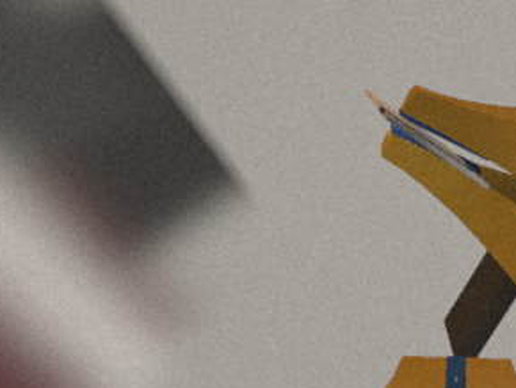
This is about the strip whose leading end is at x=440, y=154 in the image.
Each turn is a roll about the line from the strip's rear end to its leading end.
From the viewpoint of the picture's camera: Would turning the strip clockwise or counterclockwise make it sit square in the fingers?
counterclockwise
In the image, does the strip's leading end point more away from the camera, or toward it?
toward
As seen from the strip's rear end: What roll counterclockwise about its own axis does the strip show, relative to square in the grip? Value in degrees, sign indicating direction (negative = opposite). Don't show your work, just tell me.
9
